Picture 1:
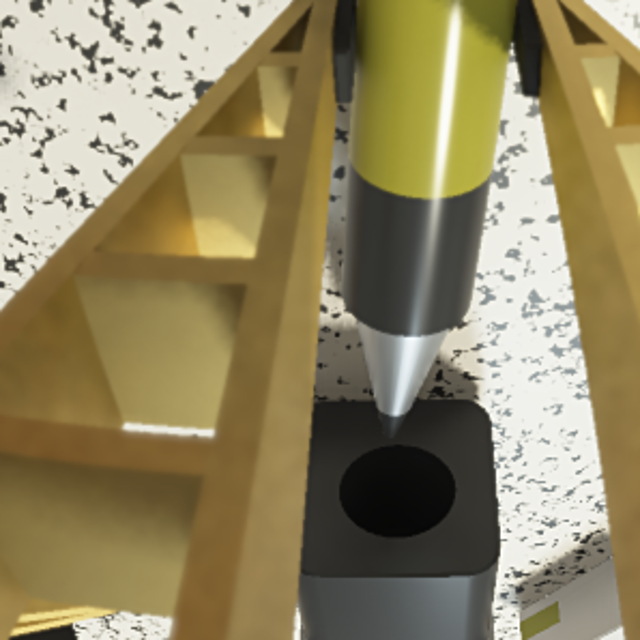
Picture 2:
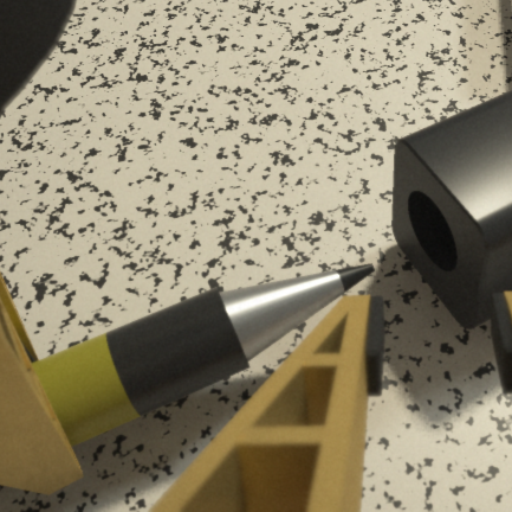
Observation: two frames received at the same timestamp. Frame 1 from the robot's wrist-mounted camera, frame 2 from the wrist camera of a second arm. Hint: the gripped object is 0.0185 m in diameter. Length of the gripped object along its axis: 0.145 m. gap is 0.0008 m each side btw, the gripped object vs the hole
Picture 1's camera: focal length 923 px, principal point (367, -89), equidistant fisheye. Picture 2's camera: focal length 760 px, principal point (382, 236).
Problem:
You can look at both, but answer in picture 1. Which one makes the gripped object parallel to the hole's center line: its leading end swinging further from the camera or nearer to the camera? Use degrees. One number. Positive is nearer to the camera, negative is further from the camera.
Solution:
-3.2
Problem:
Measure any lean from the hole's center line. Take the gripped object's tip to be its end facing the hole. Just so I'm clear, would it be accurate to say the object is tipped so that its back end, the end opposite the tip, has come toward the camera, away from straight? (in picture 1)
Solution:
No
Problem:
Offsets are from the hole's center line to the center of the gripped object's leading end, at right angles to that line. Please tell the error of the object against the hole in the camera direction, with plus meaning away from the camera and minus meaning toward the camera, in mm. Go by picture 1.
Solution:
+1 mm
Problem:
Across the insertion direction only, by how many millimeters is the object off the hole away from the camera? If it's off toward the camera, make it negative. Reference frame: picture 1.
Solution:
+1 mm
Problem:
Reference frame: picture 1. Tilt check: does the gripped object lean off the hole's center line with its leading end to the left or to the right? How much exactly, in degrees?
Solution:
left, 5.8°
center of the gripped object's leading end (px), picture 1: (389, 434)
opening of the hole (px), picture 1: (397, 490)
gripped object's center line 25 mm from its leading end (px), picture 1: (402, 329)
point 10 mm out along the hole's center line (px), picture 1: (396, 459)
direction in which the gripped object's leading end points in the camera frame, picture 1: [-0.06, 0.94, 0.32]
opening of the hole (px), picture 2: (431, 231)
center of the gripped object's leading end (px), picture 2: (373, 267)
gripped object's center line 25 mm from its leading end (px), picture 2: (267, 312)
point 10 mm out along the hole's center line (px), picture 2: (394, 249)
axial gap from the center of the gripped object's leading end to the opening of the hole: 16 mm
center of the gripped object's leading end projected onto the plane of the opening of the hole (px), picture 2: (433, 237)
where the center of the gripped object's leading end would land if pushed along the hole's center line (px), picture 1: (392, 484)
